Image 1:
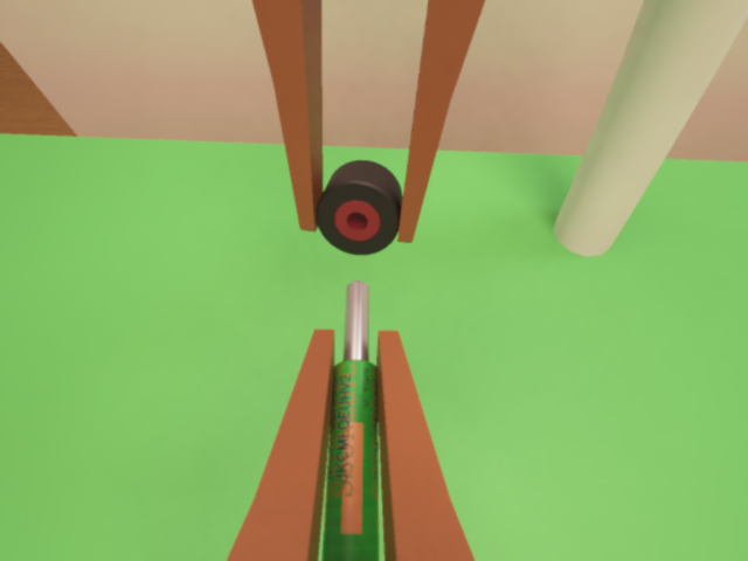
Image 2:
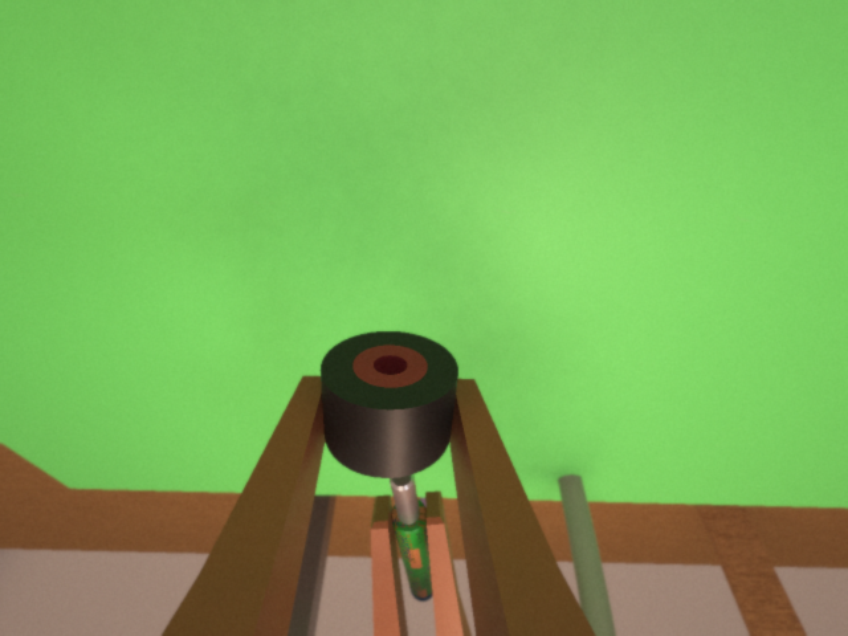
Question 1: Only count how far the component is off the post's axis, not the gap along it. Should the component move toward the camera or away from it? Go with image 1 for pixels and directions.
away

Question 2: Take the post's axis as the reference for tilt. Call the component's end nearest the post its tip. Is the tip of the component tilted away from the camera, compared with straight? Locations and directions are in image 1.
No

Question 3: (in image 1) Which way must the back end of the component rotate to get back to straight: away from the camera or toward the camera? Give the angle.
Toward the camera, 15.8°

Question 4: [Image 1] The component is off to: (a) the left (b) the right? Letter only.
a

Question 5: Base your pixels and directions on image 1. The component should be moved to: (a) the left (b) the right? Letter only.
b

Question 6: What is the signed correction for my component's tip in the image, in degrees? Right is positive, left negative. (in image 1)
7.4°
